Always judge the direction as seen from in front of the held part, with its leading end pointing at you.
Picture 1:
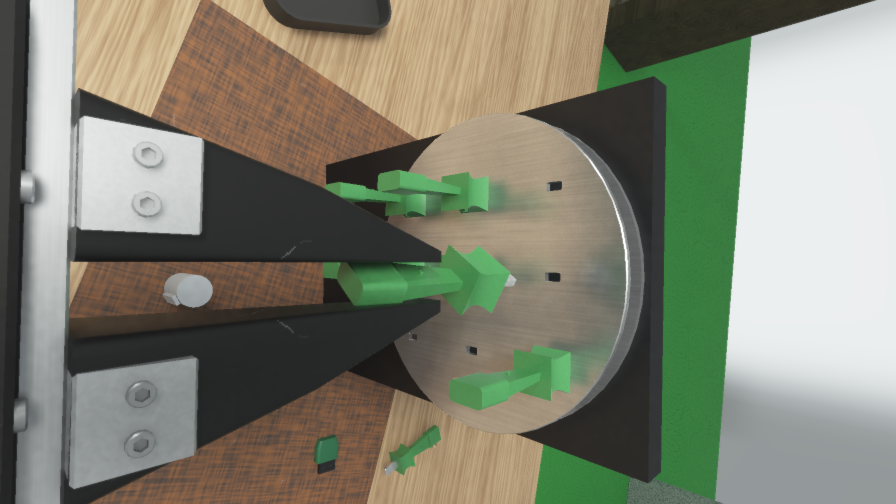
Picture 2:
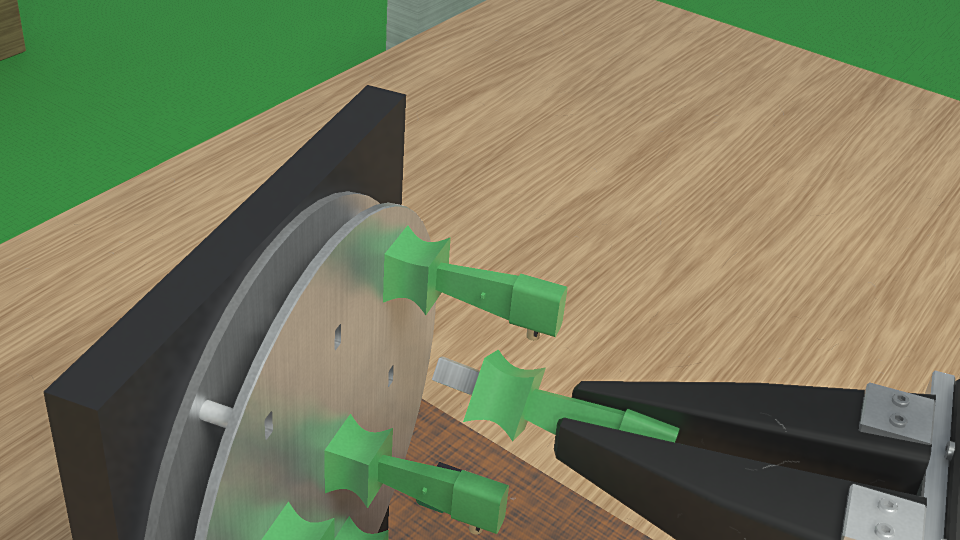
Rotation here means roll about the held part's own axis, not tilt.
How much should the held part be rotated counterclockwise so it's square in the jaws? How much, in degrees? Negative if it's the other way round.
-30
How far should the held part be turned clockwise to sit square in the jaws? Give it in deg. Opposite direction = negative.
30
